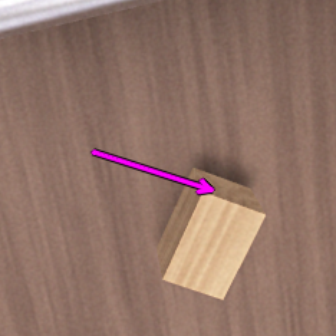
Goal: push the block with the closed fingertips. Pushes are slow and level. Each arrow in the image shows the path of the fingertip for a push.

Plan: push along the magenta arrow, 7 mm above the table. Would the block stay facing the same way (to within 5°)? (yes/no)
no
